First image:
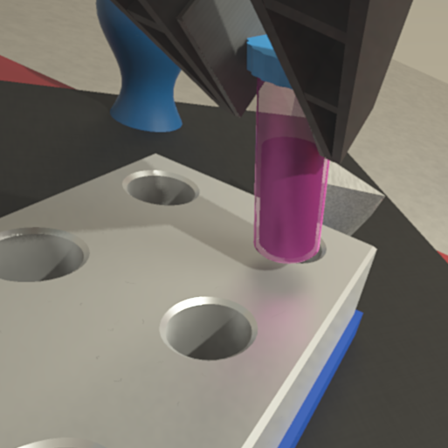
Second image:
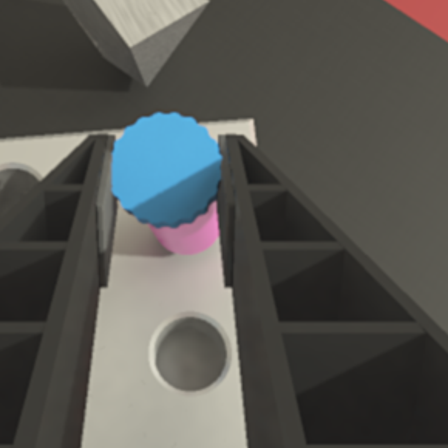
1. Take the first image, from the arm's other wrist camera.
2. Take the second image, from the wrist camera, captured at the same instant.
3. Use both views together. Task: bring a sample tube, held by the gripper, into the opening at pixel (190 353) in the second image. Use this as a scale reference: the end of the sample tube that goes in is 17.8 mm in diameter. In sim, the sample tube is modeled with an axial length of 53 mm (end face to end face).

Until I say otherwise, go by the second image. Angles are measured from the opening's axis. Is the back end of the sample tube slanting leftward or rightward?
It slants leftward.

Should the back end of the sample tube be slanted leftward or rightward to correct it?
It should be slanted rightward.

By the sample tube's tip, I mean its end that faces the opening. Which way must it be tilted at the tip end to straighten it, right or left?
left

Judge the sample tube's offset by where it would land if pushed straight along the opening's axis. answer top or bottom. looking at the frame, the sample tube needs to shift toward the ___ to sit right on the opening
bottom

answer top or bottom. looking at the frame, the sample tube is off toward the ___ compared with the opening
top

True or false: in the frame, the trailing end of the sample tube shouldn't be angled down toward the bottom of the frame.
True

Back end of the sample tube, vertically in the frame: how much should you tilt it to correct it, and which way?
3.9°, up
